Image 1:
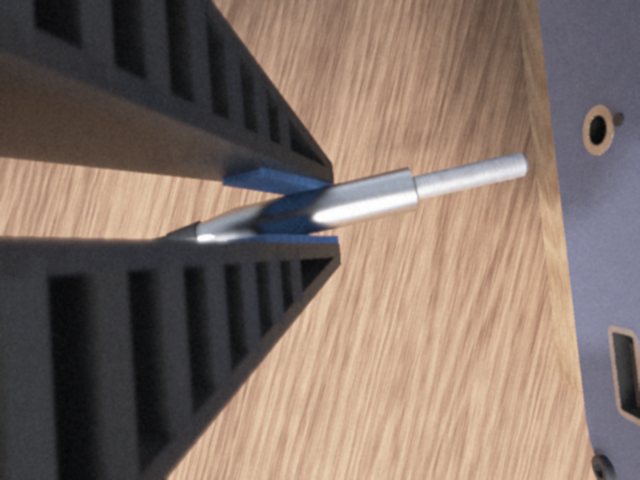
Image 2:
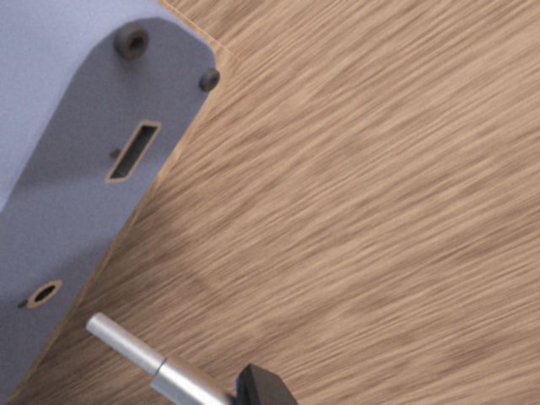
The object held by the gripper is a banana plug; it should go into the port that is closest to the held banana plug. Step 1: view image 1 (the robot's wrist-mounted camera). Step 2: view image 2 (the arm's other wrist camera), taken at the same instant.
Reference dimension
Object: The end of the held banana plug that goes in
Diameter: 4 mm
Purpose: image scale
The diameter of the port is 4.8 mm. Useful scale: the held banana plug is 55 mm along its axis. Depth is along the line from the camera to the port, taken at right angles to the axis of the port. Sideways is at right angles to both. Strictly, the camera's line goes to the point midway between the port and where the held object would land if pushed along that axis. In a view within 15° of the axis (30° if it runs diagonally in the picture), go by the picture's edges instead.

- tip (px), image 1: [524, 163]

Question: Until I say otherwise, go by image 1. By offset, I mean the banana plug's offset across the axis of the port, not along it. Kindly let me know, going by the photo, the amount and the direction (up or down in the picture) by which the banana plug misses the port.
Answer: Down, 4 mm

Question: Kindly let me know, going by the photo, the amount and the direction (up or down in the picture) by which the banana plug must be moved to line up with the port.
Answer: Up, 4 mm
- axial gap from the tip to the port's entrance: 12 mm

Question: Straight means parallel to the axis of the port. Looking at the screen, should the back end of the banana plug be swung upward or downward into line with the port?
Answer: upward
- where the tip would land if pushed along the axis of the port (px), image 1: [601, 156]
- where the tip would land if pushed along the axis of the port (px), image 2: [52, 280]

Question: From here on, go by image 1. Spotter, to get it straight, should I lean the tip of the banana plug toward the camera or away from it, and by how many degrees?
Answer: Away from the camera, 3°

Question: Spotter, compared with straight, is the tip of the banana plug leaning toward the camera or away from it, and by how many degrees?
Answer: Toward the camera, 3°
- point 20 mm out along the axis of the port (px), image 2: [109, 358]
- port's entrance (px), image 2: [44, 293]
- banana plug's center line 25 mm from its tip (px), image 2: [190, 388]

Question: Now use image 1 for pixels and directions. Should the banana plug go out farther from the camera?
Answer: Yes

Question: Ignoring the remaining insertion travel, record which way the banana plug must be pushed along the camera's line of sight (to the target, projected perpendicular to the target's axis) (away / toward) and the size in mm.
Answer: Away, 1 mm
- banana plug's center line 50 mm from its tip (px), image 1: [229, 230]
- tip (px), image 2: [91, 319]
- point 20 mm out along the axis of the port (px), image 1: [470, 142]
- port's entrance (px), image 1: [597, 130]
